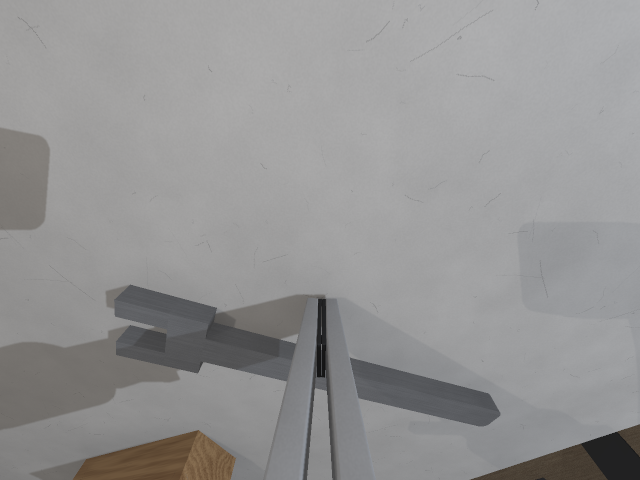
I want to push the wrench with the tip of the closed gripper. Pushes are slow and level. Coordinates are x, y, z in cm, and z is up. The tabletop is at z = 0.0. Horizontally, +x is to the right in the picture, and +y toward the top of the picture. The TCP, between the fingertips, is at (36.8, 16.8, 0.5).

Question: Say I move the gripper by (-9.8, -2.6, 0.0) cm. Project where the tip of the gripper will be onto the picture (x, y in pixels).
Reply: (152, 346)

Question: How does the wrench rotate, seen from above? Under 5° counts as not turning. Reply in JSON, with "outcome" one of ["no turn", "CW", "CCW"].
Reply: {"outcome": "CCW"}
